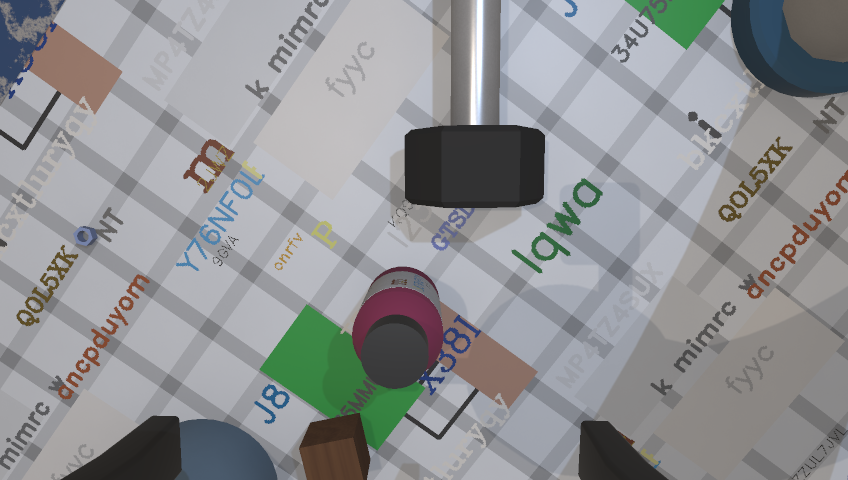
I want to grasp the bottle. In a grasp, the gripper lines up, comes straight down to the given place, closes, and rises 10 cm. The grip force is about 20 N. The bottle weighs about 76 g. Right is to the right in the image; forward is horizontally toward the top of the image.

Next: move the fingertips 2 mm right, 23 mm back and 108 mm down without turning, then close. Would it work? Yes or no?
No

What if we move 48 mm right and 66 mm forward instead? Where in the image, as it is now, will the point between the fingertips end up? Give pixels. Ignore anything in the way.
[582, 182]

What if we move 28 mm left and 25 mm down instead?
[292, 403]
